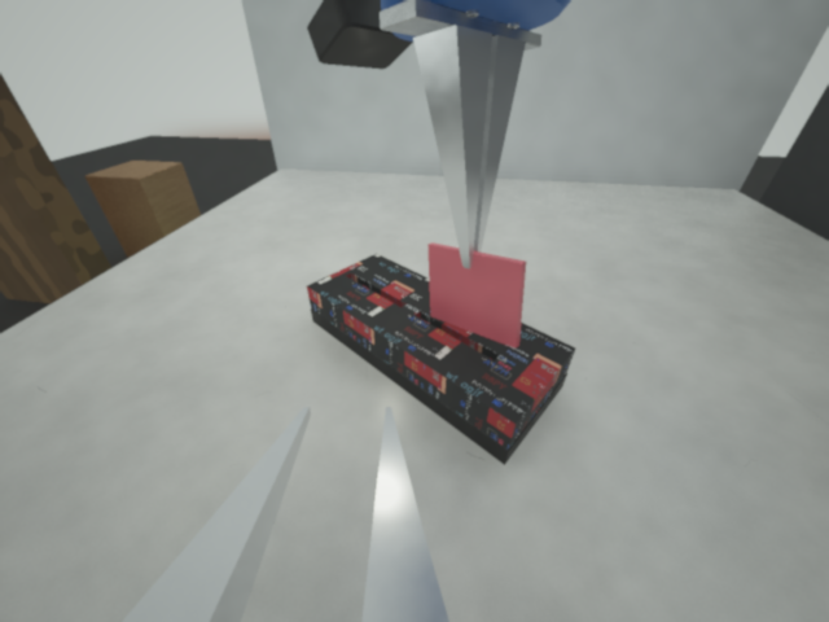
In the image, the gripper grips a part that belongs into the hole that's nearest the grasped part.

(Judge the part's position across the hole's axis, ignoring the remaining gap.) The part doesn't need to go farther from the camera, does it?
Yes, it does.
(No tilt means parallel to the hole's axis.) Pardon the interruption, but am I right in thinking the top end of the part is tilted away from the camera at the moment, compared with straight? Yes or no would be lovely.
Yes
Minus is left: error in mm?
11.0 mm
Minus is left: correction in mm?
-11.0 mm
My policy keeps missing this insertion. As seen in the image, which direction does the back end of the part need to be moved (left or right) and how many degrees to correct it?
Right, 5 degrees
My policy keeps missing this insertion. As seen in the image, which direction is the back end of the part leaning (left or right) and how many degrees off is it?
Left, 5 degrees
